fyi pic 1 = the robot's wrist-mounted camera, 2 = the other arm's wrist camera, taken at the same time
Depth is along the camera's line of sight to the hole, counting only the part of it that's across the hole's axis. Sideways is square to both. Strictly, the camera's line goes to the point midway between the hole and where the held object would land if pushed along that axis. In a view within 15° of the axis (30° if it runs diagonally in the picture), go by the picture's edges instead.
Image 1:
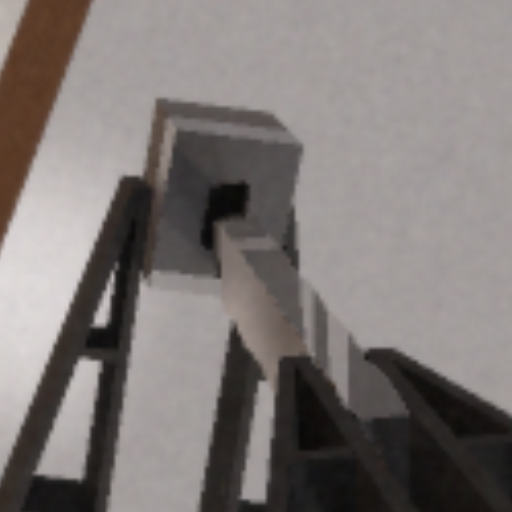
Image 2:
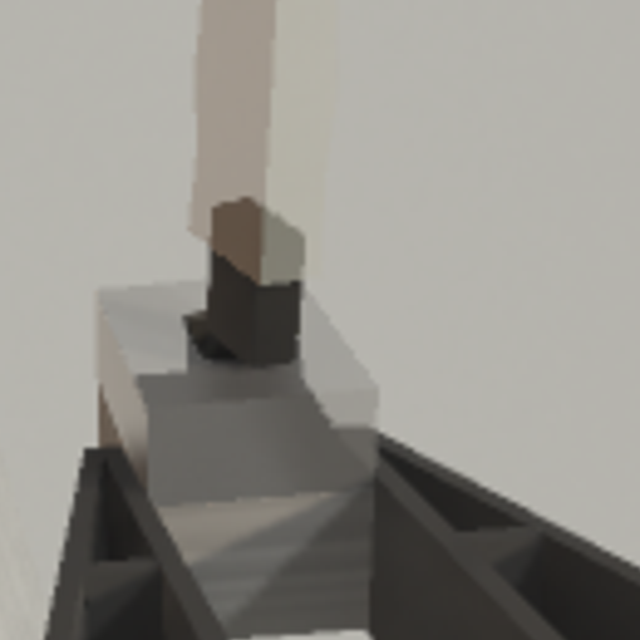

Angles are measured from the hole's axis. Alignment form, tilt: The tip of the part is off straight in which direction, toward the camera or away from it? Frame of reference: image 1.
The tip is off straight by 2° toward the camera.
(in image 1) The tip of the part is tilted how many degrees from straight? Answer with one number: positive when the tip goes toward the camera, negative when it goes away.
+2°
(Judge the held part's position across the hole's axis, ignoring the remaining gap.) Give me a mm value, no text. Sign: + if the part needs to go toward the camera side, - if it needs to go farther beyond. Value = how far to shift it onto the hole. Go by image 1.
3.7
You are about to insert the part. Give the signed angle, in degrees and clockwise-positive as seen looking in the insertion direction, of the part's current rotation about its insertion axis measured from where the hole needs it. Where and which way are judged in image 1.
-13°
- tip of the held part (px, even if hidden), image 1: (227, 245)
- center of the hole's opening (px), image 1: (224, 217)
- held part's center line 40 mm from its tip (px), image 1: (293, 341)
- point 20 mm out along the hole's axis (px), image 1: (248, 257)
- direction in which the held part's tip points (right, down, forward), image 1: [-0.02, -0.30, 0.95]
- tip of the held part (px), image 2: (247, 343)
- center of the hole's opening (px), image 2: (225, 334)
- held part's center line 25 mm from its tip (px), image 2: (263, 67)
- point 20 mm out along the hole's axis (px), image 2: (226, 123)
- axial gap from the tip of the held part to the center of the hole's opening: 0.9 mm
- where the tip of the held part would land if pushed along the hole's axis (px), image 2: (247, 352)
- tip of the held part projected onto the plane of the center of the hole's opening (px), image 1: (226, 243)
